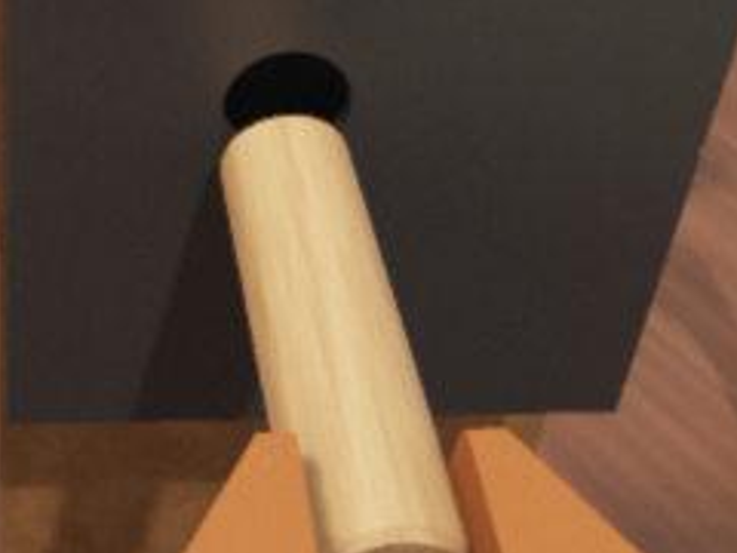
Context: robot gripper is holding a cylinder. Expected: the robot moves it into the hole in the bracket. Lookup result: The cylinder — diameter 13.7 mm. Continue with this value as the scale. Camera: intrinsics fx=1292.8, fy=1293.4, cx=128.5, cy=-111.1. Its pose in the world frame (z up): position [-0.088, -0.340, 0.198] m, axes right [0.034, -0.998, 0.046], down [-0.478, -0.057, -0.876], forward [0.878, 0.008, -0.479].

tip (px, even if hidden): (282, 158)
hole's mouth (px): (287, 104)
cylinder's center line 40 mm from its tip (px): (371, 510)
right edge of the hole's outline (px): (351, 89)
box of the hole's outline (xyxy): [222, 51, 352, 155]
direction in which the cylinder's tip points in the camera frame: [-0.08, -0.55, 0.83]
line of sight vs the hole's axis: 40°
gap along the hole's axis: 2 mm
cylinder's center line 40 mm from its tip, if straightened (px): (364, 487)
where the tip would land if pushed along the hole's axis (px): (279, 145)
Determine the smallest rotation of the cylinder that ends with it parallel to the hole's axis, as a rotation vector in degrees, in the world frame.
[0, 5, -2]
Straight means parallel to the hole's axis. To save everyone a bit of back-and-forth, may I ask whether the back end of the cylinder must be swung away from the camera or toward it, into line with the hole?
Toward
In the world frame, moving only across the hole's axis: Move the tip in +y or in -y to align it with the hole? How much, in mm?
0 mm
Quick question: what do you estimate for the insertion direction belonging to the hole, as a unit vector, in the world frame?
[1.00, 0.09, 0.00]
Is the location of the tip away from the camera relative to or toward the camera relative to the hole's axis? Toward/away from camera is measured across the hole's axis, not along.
away
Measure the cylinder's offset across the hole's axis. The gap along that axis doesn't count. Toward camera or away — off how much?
5 mm away from the camera.
